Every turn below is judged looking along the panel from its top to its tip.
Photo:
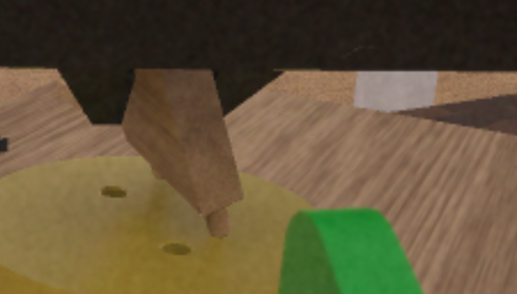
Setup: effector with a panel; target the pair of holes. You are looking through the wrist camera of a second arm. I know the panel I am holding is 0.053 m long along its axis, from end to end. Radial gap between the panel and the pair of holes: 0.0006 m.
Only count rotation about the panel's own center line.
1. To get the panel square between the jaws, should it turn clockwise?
Yes
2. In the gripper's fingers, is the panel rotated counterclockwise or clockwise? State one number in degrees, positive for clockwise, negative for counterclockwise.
-10
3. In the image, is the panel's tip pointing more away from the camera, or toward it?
Away
